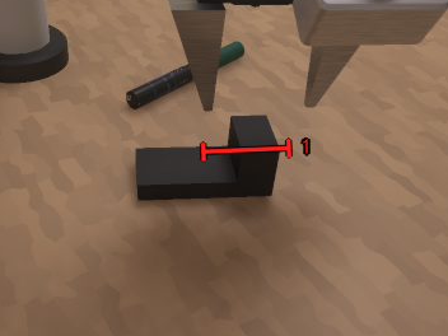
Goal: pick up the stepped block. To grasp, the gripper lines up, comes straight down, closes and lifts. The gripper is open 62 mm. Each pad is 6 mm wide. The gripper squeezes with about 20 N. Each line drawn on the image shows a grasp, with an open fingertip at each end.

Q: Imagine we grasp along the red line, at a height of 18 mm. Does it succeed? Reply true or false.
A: true
